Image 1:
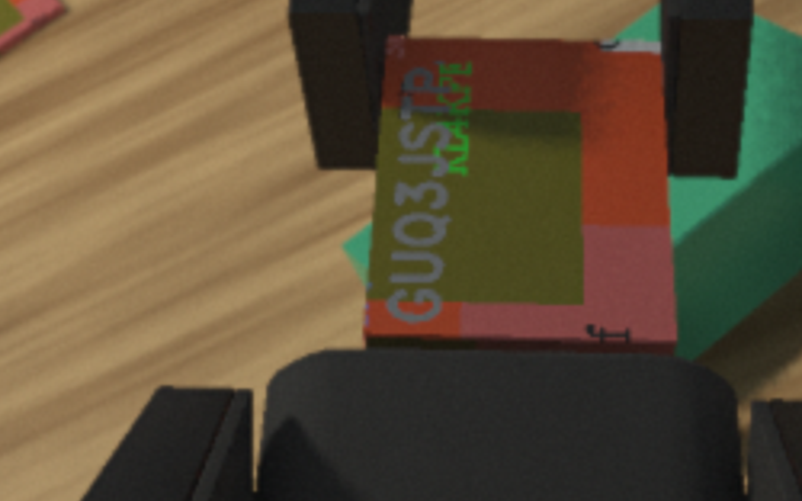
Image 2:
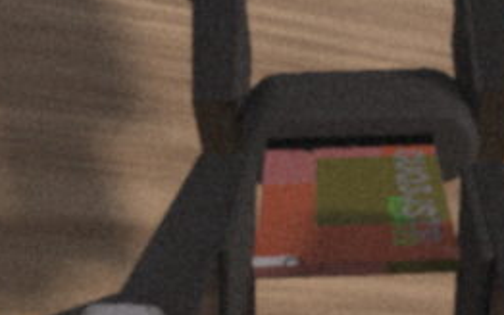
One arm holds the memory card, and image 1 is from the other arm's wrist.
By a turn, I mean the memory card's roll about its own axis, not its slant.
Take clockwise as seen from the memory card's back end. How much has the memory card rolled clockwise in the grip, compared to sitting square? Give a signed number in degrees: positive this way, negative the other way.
-3
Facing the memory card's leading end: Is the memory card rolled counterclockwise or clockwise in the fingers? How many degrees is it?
clockwise, 3°
